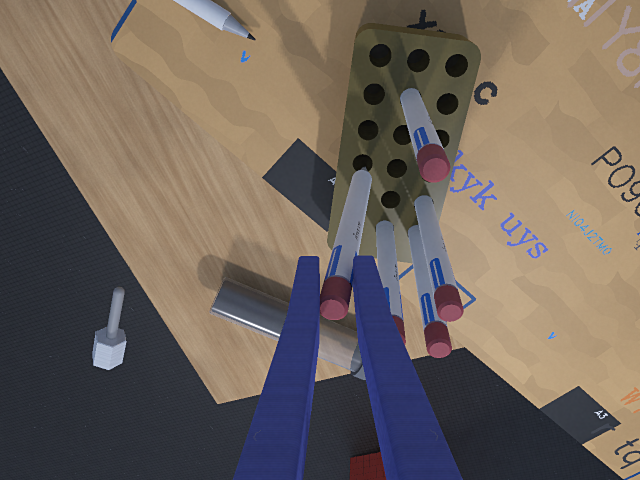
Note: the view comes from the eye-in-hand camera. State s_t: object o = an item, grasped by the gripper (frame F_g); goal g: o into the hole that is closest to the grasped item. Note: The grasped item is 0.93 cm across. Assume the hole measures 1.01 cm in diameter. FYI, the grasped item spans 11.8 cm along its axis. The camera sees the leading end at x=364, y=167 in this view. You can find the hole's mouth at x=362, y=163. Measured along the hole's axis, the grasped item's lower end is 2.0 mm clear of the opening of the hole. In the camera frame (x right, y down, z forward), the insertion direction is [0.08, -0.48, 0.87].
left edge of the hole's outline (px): x=352, y=163
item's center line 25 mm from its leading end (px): x=360, y=186
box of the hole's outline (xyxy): [352, 154, 372, 173]
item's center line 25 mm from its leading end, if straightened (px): x=364, y=186
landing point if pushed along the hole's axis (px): x=364, y=165
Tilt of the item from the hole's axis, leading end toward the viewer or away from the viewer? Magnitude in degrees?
toward, 1°
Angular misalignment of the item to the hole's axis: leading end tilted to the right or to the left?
right
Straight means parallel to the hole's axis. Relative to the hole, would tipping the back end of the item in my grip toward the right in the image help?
Yes
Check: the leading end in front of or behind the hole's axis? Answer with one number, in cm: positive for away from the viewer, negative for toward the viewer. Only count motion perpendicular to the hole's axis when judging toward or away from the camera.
+0.1
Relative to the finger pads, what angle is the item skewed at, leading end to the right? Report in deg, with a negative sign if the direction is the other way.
+9
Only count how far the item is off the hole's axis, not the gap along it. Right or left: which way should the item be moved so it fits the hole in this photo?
left
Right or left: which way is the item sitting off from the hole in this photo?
right
